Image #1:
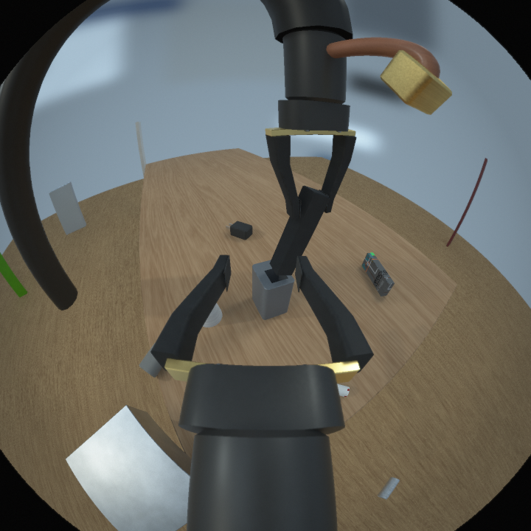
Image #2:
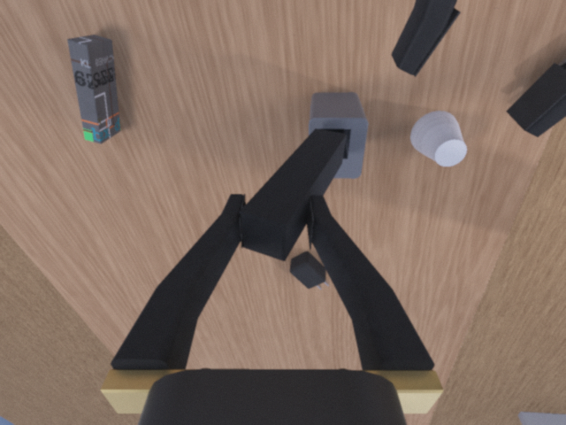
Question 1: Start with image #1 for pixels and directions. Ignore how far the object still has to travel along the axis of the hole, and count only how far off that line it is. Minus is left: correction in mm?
-4.5 mm

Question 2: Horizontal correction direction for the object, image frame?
left

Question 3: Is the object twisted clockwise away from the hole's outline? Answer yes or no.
Yes

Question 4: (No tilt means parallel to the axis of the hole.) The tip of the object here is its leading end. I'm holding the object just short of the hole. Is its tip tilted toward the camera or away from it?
Toward the camera.

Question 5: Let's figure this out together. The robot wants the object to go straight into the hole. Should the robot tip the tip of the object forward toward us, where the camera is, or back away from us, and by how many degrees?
Back away from us, 10 degrees.

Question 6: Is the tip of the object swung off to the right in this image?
No.

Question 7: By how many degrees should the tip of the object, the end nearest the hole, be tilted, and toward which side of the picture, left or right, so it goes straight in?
15° to the right
